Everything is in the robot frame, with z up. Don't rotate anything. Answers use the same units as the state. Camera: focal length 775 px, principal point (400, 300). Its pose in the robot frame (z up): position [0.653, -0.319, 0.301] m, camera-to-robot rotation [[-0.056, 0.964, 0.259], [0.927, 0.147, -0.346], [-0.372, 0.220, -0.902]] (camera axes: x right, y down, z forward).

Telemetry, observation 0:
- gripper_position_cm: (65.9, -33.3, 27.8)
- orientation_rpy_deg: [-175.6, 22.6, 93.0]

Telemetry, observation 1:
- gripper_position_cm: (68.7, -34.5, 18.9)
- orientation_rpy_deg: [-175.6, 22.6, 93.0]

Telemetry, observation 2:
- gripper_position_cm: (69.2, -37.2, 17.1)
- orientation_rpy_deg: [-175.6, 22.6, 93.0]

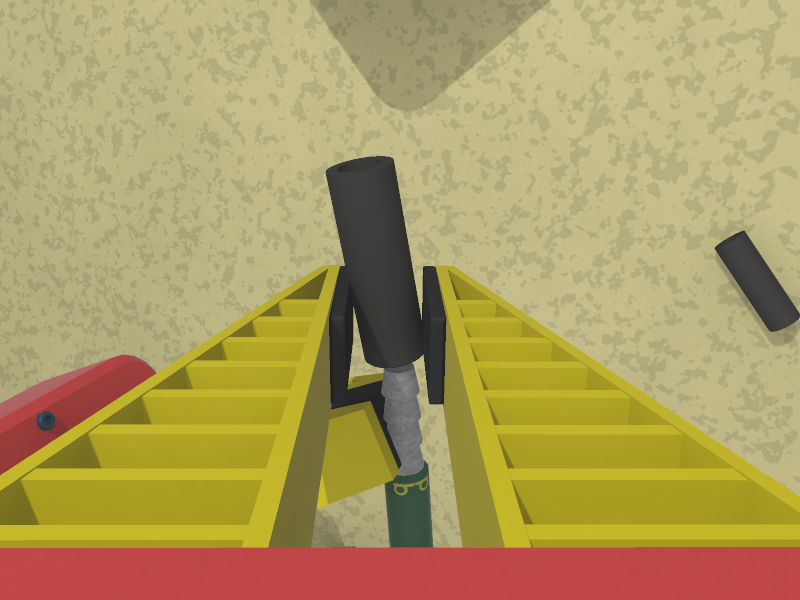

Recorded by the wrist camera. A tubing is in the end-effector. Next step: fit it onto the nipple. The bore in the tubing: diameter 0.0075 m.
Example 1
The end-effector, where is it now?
(69.2, -37.2, 17.1)
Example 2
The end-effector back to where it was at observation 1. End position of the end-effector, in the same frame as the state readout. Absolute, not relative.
(68.7, -34.5, 18.9)
